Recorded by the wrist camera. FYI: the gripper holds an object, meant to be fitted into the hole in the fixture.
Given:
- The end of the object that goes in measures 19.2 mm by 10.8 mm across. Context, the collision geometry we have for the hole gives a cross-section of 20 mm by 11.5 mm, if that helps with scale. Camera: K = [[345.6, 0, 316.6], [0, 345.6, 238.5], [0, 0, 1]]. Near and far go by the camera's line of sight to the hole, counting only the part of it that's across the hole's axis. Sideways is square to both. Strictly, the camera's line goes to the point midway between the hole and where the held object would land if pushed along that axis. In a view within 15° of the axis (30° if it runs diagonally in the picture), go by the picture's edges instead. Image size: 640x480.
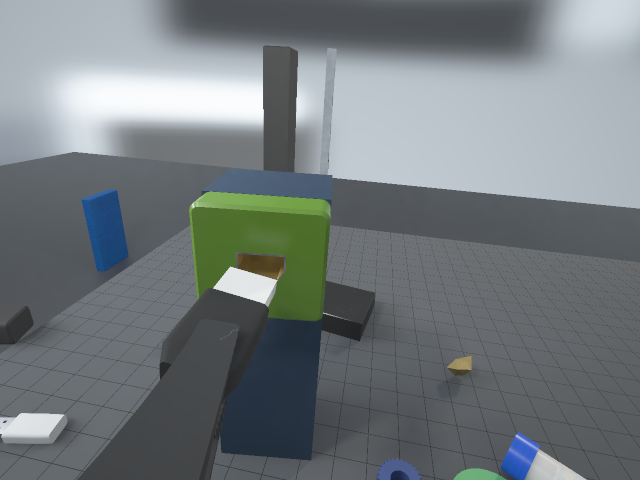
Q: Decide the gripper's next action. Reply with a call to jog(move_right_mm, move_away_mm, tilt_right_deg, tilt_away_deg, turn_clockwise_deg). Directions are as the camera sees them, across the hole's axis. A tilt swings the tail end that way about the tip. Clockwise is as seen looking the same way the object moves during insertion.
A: jog(0.5, -0.7, 6, -7, -9)

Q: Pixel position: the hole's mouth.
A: [260, 267]

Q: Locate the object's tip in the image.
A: [252, 284]

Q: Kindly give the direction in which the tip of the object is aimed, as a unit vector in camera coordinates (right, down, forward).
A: [0.20, -0.45, 0.87]

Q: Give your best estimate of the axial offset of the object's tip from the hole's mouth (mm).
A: 13.3

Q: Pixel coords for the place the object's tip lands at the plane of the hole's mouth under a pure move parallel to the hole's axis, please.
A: [259, 268]
